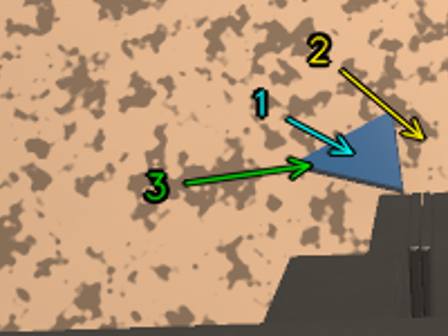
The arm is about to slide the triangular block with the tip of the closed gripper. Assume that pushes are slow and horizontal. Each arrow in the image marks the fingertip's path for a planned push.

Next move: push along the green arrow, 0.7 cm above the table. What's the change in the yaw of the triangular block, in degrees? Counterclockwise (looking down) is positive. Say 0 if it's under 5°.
0
